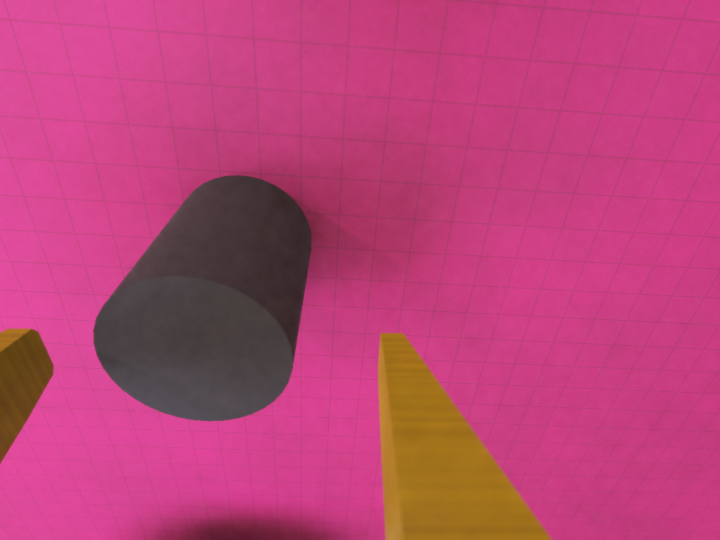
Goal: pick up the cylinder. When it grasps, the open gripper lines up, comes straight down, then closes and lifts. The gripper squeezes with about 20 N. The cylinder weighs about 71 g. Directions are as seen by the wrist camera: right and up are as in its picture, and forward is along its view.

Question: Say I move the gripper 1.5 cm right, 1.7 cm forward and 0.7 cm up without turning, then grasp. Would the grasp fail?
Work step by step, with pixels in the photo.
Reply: Open fingertips: [151, 307] and [432, 311]
Their height above the table: 3.7 cm
Way in: a finger hits the cylinder at [125, 372].
Answer: Yes.

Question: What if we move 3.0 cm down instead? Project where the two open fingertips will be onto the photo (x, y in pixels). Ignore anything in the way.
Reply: [46, 486] and [379, 487]

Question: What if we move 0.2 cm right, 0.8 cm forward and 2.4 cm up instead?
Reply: [78, 240] and [385, 245]

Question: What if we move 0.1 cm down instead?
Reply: [46, 355] and [379, 358]

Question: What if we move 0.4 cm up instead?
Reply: [46, 328] and [379, 332]
